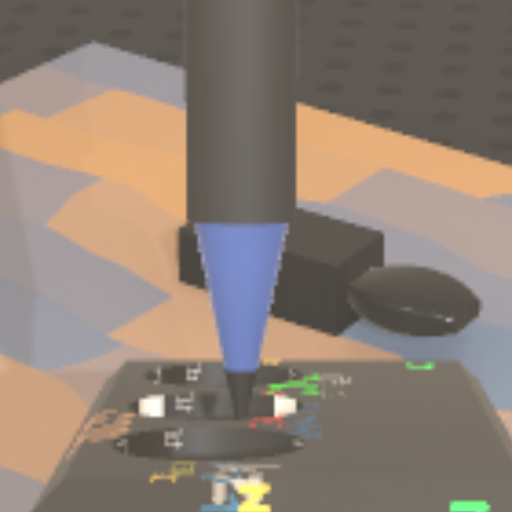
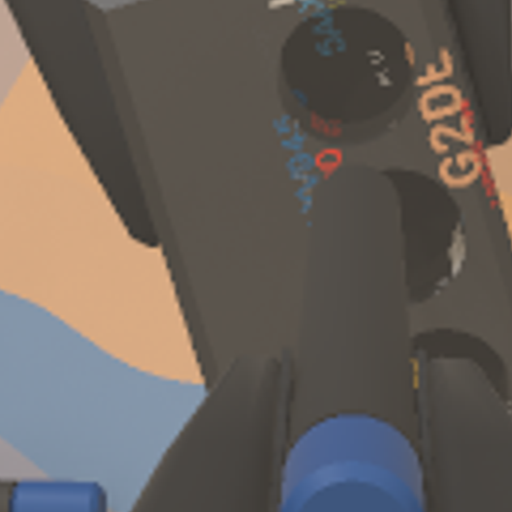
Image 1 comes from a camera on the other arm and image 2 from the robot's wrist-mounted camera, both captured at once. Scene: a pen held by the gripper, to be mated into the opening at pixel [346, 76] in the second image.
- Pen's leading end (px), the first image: [241, 418]
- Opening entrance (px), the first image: [208, 443]
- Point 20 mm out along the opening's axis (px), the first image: [206, 206]
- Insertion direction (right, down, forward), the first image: [0.00, 0.99, 0.16]
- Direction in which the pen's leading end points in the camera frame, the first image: [0.00, 0.99, 0.14]
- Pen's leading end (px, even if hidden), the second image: [355, 180]
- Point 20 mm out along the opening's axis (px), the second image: [345, 98]
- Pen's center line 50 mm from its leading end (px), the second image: [354, 268]
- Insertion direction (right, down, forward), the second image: [0.02, -0.16, 0.99]
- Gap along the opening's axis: 0 mm
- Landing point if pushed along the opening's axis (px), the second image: [355, 179]
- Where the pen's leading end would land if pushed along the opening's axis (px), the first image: [241, 419]
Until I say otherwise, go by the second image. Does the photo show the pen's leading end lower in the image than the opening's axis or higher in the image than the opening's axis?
Lower
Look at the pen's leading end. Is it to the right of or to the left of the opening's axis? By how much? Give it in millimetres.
Right, 1 mm
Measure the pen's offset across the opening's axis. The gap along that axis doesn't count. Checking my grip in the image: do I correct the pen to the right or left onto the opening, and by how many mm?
Left, 1 mm
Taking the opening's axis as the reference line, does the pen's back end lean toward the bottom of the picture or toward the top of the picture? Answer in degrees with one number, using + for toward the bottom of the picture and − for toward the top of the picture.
1
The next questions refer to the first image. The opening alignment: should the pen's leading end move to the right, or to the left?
Left
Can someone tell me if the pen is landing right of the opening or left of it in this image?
It's landing right of it.
